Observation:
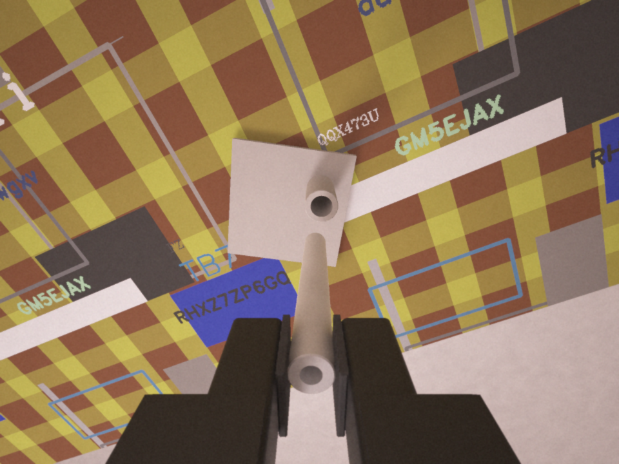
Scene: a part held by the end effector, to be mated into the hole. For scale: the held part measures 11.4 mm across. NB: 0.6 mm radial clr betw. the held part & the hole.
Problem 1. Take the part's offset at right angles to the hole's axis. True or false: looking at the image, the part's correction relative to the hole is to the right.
True
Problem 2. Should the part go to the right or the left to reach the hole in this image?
The right
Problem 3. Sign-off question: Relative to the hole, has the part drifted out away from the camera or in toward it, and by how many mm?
Out away from the camera, 16.8 mm
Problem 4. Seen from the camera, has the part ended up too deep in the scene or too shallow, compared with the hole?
Too deep
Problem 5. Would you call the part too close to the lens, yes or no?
No
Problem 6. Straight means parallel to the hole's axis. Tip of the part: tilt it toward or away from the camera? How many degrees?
Toward, 6°
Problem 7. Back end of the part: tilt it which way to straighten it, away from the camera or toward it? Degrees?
Away from the camera, 6°
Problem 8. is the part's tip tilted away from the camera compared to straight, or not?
yes
